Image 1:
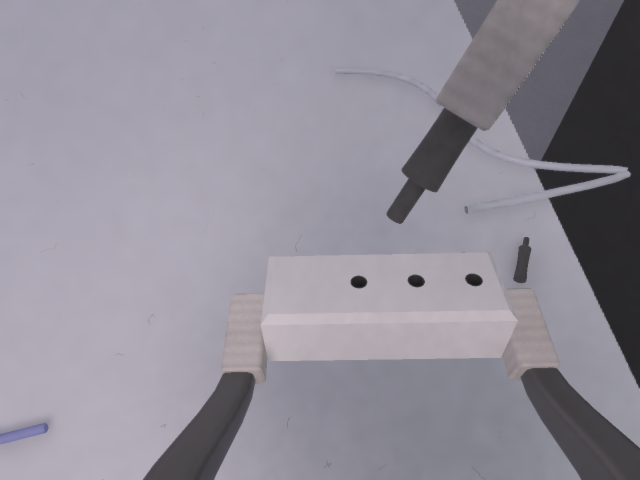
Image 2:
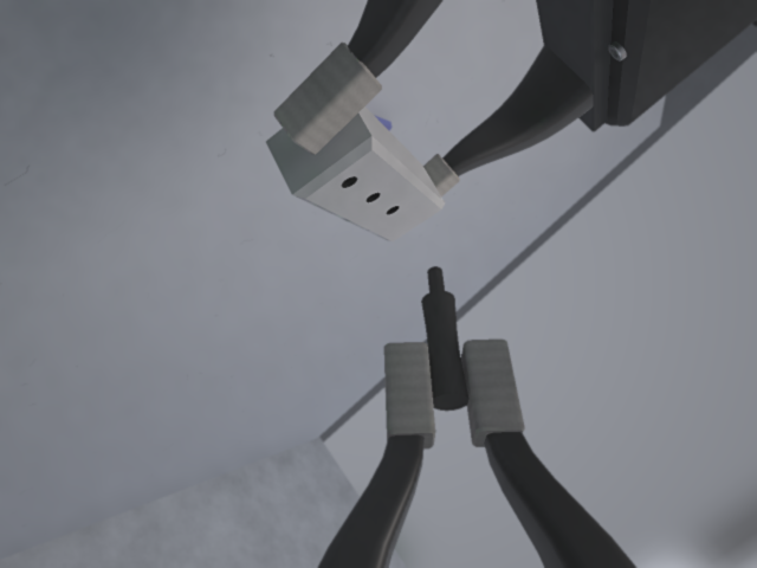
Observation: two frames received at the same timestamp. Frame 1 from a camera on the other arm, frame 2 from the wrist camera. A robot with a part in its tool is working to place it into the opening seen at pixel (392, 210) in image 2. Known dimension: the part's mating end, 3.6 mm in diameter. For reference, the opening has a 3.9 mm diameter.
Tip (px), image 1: (394, 218)
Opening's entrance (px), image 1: (358, 281)
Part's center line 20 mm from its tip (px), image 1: (456, 124)
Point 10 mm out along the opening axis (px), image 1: (360, 250)
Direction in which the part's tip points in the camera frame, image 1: [-0.46, 0.78, 0.44]
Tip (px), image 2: (434, 271)
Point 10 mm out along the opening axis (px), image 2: (410, 242)
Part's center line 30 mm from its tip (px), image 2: (447, 386)
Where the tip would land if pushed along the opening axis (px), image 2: (393, 198)
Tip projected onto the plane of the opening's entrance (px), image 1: (386, 291)
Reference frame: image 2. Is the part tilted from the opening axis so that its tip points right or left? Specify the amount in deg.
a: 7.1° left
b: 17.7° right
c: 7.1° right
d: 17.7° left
b
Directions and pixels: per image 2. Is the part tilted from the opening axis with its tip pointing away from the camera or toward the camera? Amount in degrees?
Away, 27.0°
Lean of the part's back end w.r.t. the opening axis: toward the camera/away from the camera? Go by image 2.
Toward
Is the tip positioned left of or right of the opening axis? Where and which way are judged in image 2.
Right
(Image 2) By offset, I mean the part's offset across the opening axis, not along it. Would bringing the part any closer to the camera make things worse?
Yes
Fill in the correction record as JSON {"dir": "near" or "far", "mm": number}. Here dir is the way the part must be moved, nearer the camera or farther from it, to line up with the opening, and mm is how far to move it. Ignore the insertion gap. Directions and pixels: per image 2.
{"dir": "far", "mm": 6}
